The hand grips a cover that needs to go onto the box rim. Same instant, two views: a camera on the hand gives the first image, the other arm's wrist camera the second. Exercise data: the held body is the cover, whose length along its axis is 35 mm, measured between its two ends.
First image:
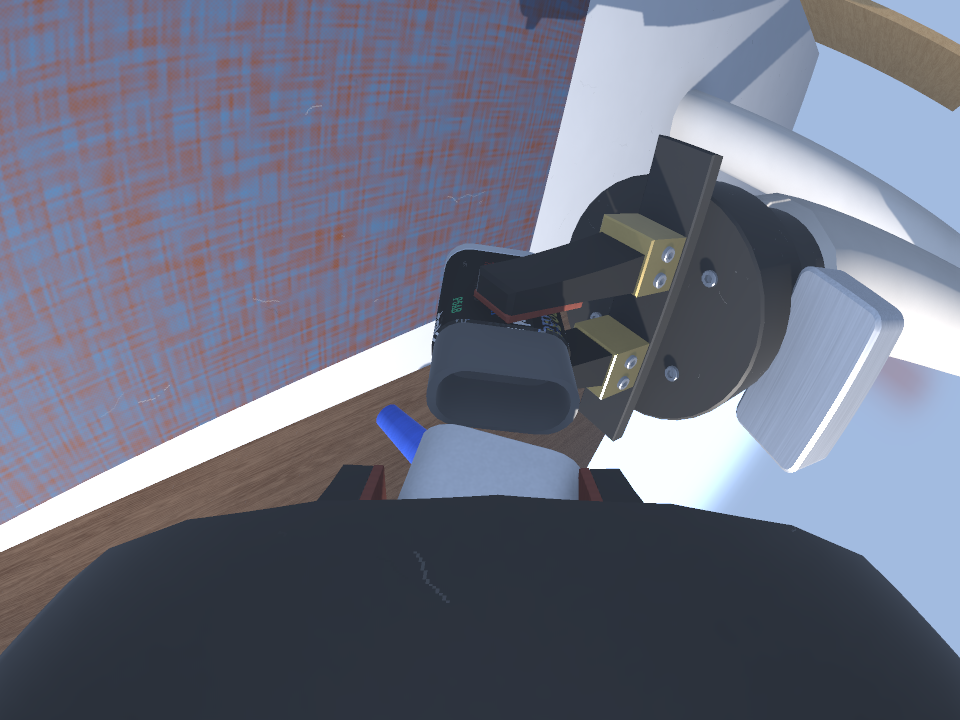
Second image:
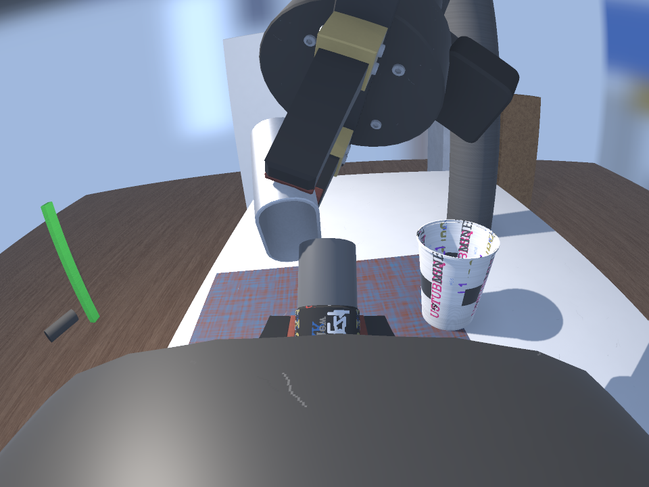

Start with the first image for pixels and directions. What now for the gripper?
Tilt the cover's tail end 13° to the right and 8° toward the viewer, pivoting on its leading end. Shift the cover 1 mm to the right and 11 mm toward the viewer. Then push it straight on.
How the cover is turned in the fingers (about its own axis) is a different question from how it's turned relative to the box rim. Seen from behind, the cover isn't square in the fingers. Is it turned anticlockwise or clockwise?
clockwise
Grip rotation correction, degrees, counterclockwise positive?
+7°
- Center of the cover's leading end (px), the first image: (500, 462)
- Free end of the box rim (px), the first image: (503, 402)
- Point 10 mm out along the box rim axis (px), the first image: (505, 437)
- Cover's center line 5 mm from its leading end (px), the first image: (495, 482)
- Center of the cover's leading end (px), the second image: (291, 234)
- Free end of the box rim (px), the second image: (327, 256)
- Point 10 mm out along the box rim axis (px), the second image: (327, 224)
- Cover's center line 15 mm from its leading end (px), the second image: (285, 196)
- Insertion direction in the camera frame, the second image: [0.00, 0.94, -0.33]
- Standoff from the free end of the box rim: 6 mm
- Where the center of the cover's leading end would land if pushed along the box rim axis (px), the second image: (290, 255)
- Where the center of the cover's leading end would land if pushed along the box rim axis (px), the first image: (500, 441)
